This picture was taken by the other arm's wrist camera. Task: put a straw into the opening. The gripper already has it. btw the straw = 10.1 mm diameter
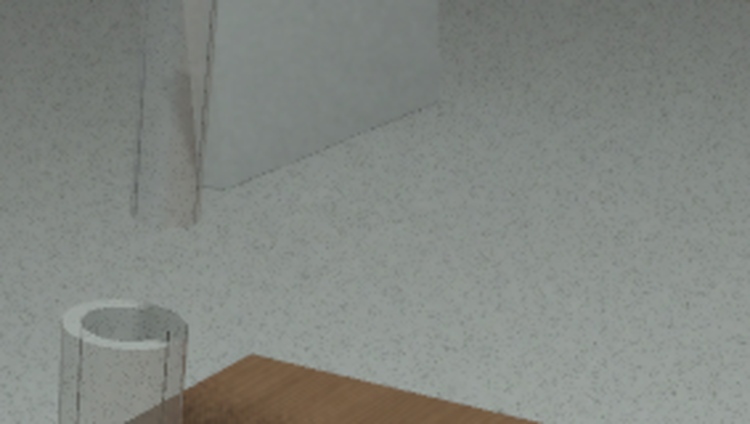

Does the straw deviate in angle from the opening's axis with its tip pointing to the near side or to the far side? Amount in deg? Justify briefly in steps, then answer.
Tip at (164, 216)
20 mm back along its center line: (174, 79)
If it were straight, that would be at (174, 79)
The difference has a component of 0.0 px to the far side
At about 1.78 px/mm, that's 0.0 / 1.78 = 0.0 mm
Its back end leans asin(0.0 / 20) = 0° that way
=> 0 degrees

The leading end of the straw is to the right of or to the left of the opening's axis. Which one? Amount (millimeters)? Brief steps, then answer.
Tip at (164, 216), opening at (125, 323)
Gap along the axis ≈ 20.4 mm
Pushed straight in, it lands at (155, 345)
Its miss has a component of 31.3 px right
Scale that way ≈ 6.58 px/mm
Offset = 31.3 / 6.58 = 4.8 mm
=> Right, 4.8 mm

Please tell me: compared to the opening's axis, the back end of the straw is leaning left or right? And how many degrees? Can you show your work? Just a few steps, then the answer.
Tip at (164, 216)
20 mm back along its center line: (174, 79)
If it were straight, that would be at (174, 79)
The difference has a component of 0.0 px left
At about 7.24 px/mm, that's 0.0 / 7.24 = 0.0 mm
Its back end leans asin(0.0 / 20) = 0° that way
=> 0 degrees

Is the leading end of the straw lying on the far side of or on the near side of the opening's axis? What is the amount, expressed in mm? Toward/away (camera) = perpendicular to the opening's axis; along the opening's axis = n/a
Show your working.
Tip at (164, 216), opening at (125, 323)
Gap along the axis ≈ 20.4 mm
Pushed straight in, it lands at (155, 345)
Its miss has a component of 18.8 px to the near side
Scale that way ≈ 2.57 px/mm
Offset = 18.8 / 2.57 = 7.3 mm
=> Near side, 7.3 mm

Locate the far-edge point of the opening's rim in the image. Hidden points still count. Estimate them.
(127, 307)

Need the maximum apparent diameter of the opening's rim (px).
89 px

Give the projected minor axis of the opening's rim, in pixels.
34 px

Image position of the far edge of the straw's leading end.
(165, 205)

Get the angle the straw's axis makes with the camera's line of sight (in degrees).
71 degrees

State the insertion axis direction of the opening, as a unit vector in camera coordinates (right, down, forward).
[-0.12, 0.88, 0.46]

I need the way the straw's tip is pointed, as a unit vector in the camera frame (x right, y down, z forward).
[-0.12, 0.88, 0.46]

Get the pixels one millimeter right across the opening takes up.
6.5
